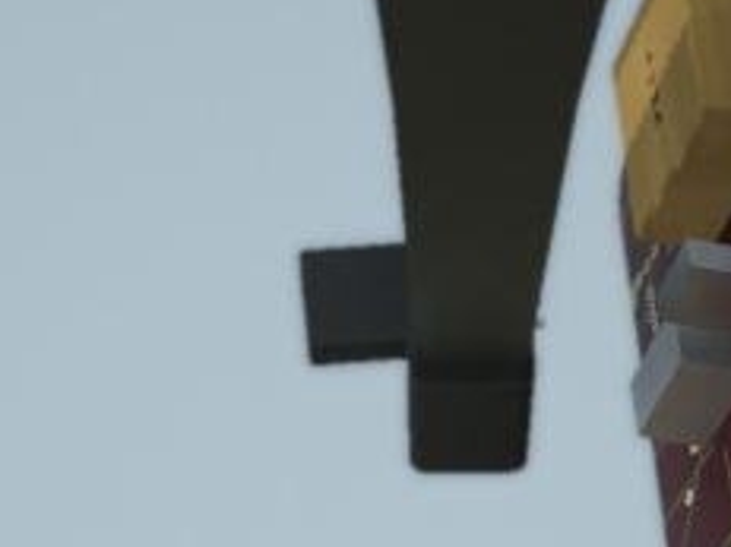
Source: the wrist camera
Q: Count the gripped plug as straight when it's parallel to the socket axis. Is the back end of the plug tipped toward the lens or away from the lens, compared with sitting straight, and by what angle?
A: Away from the lens, 7.1°
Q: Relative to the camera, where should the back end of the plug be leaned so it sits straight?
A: Toward the camera
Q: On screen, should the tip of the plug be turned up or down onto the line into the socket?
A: down
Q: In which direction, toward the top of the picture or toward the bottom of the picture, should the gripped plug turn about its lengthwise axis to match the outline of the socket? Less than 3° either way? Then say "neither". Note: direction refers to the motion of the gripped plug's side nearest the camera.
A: Up
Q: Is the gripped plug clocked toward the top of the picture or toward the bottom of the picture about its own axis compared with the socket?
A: Down
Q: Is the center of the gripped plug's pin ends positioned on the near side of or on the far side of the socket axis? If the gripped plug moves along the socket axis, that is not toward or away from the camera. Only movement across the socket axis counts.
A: Far side
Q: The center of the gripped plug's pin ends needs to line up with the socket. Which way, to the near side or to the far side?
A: Near side
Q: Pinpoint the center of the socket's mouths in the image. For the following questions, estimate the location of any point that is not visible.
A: (652, 87)
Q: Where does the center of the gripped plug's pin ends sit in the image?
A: (539, 290)
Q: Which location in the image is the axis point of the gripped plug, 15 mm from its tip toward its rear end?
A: (385, 301)
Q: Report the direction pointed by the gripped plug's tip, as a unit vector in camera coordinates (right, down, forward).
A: [0.99, -0.09, 0.06]
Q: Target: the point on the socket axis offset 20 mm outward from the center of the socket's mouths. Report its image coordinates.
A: (434, 43)
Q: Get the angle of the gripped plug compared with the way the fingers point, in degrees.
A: 88.0
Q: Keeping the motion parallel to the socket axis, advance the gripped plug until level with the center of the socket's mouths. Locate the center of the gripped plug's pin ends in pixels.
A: (563, 294)
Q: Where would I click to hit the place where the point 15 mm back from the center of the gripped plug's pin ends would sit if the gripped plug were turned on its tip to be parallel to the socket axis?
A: (390, 264)
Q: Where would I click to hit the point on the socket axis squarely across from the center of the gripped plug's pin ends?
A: (626, 82)
